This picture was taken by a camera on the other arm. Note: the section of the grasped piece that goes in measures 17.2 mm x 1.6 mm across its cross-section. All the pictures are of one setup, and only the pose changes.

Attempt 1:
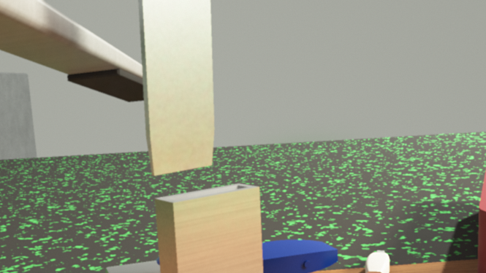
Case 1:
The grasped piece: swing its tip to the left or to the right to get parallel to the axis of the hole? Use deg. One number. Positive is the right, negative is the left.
1

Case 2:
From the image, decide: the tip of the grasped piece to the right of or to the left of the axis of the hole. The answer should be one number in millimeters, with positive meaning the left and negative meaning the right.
5

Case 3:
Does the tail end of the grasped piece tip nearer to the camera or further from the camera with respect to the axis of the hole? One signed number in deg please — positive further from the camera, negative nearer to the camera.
-2

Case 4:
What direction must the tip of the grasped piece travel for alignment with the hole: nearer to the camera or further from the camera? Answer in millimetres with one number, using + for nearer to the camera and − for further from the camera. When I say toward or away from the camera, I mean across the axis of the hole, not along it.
-5

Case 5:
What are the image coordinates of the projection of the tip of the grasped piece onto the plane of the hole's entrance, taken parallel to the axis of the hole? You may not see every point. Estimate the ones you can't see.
(184, 197)

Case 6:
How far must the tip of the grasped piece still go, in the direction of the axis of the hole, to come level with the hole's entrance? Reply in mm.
6 mm

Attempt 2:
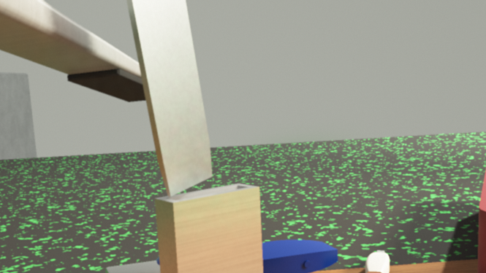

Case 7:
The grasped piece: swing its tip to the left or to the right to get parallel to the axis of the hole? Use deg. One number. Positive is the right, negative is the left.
-6

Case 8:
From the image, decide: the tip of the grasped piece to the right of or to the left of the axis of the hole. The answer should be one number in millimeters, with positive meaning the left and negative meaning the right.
4

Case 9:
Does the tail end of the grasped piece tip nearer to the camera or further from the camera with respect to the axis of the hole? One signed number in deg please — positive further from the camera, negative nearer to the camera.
-4

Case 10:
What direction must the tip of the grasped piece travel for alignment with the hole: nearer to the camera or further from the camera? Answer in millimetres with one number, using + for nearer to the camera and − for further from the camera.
1

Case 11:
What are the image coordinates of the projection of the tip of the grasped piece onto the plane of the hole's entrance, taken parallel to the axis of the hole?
(191, 192)

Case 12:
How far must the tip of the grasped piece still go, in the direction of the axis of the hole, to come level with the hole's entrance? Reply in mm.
2 mm

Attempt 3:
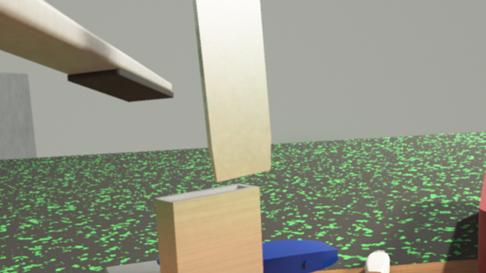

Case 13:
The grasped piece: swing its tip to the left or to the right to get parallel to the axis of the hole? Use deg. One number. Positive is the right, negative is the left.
-3

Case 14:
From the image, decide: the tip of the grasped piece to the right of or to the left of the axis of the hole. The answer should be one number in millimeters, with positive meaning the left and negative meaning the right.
-8

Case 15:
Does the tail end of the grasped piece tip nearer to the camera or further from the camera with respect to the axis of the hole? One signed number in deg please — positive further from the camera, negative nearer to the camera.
-1

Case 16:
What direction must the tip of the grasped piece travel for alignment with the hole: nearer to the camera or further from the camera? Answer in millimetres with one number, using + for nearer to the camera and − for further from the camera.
6

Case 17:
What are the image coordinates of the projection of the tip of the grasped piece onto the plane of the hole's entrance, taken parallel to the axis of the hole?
(244, 185)

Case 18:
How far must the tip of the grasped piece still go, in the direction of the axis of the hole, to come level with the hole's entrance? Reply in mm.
2 mm

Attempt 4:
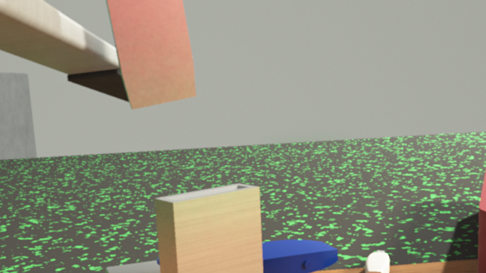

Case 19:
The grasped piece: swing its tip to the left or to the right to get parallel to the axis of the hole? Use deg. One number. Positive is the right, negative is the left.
-7

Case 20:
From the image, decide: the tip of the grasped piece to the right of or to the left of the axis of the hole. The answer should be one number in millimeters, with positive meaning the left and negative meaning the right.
9

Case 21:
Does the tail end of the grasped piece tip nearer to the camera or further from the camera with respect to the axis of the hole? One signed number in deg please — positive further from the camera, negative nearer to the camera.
-2

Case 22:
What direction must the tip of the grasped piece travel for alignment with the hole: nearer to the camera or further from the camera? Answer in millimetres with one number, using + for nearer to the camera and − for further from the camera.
9

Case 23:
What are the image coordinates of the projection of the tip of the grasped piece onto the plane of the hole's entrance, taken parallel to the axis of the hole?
(170, 188)

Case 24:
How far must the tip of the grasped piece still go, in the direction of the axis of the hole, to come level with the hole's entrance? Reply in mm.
20 mm

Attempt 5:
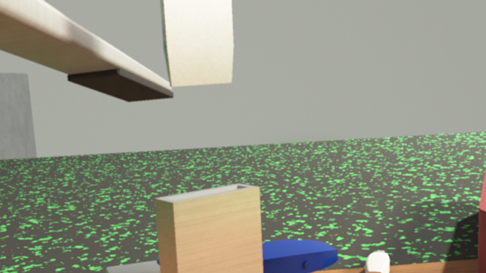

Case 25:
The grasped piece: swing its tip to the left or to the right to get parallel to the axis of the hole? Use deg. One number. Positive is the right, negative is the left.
0

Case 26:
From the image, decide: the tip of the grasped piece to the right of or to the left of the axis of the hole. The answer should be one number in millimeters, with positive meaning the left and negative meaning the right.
0

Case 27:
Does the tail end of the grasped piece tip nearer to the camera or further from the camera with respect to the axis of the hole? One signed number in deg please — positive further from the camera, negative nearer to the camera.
0

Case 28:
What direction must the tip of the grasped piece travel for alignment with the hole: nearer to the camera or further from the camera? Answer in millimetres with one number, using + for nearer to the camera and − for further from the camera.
0

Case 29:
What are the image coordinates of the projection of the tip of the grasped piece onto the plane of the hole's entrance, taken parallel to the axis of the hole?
(208, 192)

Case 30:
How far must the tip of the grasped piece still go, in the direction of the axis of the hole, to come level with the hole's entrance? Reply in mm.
24 mm

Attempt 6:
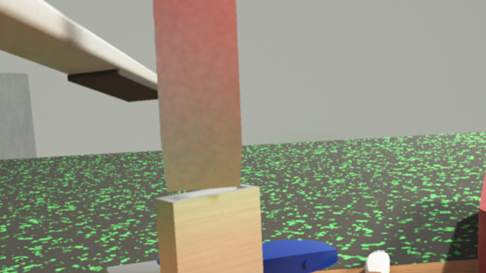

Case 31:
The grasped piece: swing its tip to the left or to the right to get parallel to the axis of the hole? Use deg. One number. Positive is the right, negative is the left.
0

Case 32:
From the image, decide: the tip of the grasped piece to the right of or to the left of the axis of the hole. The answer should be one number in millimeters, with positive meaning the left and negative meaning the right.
1

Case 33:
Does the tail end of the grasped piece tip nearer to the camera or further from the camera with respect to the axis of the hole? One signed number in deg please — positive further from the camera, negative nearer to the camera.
2

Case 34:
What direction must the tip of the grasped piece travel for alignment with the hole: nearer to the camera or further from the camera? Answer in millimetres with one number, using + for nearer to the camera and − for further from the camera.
-6

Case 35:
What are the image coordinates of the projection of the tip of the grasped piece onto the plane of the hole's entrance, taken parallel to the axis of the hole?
(204, 197)

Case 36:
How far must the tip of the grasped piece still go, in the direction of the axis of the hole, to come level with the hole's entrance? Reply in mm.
2 mm

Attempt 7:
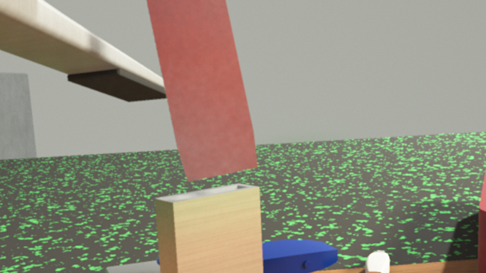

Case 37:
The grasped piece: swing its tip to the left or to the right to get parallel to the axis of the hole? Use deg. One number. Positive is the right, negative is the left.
-9

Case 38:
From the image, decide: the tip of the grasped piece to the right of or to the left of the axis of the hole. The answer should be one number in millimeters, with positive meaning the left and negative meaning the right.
-3

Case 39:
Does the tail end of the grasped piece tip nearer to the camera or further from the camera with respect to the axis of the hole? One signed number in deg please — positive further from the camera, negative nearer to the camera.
11

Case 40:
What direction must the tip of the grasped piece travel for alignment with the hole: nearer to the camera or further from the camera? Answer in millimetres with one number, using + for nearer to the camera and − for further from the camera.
-2

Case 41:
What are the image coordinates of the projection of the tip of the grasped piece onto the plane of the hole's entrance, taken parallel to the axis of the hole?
(223, 193)

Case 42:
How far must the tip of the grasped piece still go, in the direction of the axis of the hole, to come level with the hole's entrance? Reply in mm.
4 mm

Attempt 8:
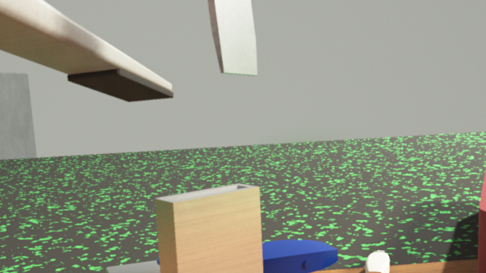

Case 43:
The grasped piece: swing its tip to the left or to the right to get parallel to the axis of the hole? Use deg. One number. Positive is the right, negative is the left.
-5

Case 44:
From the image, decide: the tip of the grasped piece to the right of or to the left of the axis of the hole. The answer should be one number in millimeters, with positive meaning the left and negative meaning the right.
-8

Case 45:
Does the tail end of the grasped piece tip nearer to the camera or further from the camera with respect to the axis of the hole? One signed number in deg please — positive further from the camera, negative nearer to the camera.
6

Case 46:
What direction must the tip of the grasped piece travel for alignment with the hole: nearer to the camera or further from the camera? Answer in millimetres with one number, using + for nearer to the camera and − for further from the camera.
-5

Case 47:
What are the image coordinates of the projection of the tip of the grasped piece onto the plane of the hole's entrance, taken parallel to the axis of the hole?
(245, 194)

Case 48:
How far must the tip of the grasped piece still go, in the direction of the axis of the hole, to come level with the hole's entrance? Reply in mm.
26 mm
